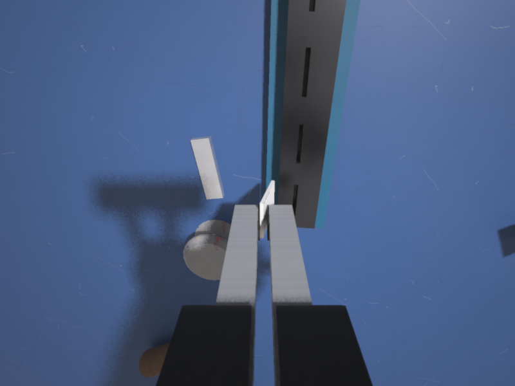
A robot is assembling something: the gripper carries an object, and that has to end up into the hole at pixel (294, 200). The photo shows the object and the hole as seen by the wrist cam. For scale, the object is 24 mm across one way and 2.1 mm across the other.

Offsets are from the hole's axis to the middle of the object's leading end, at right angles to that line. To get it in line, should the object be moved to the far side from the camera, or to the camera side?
To the far side from the camera, 3.8 mm.

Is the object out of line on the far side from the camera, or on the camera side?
On the camera side, 3.8 mm.

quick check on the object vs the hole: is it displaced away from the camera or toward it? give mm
toward the camera, 3.8 mm

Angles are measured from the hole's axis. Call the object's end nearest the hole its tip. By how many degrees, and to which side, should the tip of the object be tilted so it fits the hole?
8° to the left

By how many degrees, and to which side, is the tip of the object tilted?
8° to the right

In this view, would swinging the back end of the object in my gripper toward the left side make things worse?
Yes

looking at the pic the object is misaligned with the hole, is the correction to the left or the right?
to the right
